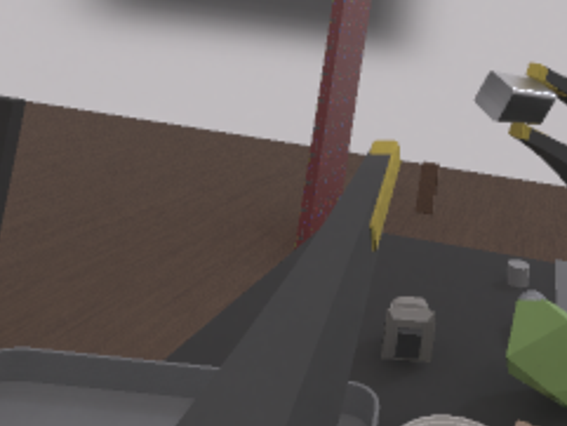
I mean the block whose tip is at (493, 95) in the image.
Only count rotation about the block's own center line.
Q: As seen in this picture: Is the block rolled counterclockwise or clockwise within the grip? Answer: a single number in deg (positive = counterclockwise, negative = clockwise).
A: -26

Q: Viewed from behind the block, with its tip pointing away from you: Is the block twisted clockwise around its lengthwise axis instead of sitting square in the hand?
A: no
